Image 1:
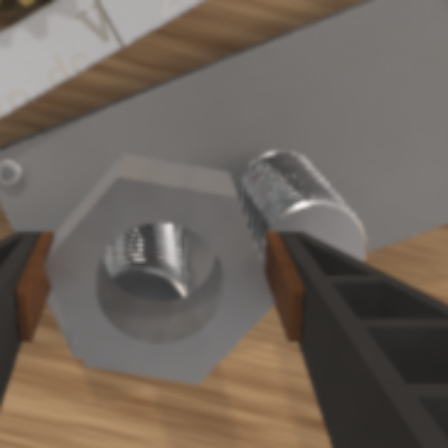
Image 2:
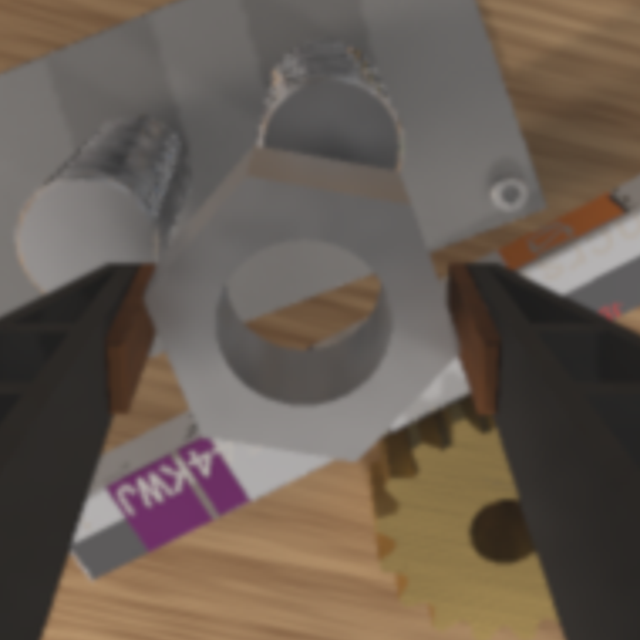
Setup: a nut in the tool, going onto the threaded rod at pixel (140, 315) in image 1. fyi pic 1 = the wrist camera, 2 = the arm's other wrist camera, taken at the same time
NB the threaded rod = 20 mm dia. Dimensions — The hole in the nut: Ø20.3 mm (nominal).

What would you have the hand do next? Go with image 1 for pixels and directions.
Shift the nut 3.0 mm to the left and 15.7 mm further from the camera. Then slide it straight on.
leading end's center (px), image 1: [159, 249]
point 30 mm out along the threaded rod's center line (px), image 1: [136, 395]
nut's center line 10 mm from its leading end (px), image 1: [159, 269]
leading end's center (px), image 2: [303, 277]
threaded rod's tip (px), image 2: [331, 149]
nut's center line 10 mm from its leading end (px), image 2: [303, 303]
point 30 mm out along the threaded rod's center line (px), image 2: [338, 208]
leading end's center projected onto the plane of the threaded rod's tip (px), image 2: [303, 262]
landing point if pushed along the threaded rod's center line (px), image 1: [159, 238]
